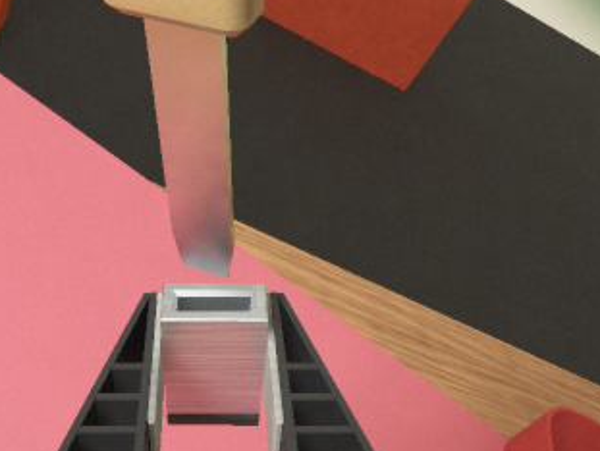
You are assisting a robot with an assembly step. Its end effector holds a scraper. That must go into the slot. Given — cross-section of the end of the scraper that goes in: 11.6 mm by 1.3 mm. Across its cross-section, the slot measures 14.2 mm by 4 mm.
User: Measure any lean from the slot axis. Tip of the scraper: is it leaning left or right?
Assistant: Right.
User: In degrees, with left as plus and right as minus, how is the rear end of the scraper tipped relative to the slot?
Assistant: +3.3°
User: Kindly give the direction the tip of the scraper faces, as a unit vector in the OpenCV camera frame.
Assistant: [0.06, 0.61, 0.79]
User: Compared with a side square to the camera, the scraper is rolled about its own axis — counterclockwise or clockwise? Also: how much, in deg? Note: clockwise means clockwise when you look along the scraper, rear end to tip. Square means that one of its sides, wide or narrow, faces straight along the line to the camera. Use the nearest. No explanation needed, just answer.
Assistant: Clockwise, 30.9°
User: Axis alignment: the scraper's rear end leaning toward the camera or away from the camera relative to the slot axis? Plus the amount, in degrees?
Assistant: Toward, 3.6°
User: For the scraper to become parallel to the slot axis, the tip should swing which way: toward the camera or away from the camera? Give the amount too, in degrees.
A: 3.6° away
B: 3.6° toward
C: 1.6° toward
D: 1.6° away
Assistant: B
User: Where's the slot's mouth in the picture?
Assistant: [214, 300]
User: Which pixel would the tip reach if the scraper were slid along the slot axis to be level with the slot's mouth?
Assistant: [205, 300]
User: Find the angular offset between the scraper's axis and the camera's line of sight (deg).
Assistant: 43.0°
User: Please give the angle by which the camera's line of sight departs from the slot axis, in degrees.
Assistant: 44.1°
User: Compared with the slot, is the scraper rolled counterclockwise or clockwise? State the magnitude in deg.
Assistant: Clockwise, 26.7°
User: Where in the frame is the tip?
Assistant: [205, 270]
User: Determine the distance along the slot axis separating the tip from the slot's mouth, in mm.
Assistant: 8 mm
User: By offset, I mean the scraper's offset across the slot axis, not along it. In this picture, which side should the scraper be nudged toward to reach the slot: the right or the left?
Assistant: It should be nudged toward the right.
